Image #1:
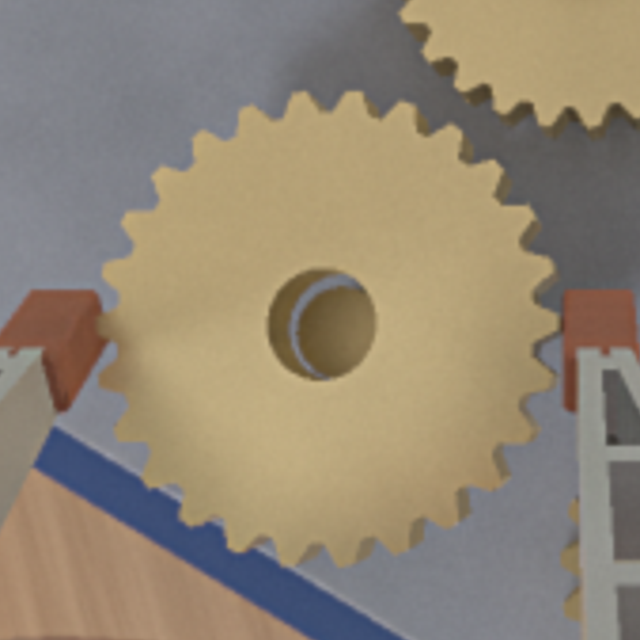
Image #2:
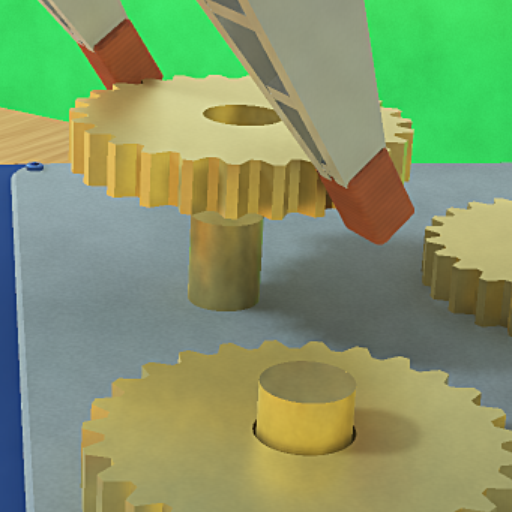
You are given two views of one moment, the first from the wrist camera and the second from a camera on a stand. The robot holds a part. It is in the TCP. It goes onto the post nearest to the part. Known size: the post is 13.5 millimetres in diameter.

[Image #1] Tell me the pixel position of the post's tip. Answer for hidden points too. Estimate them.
(341, 332)
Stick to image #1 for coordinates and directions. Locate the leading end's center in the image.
(341, 328)
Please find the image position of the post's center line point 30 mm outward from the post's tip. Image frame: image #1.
(270, 318)
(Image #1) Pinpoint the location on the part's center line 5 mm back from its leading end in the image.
(331, 325)
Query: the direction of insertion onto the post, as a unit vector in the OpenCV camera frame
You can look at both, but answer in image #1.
[0.10, 0.11, 0.99]
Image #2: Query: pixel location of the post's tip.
(227, 213)
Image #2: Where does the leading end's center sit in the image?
(241, 163)
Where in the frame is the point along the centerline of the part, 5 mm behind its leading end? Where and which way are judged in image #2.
(242, 137)
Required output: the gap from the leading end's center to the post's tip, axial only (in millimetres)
11 mm
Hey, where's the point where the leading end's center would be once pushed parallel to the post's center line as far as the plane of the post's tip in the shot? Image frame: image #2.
(238, 218)
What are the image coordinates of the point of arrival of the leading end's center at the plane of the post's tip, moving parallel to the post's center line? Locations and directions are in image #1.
(362, 332)
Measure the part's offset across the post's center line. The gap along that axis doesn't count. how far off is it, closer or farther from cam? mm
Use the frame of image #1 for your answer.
closer, 3 mm
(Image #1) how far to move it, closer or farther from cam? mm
farther, 3 mm
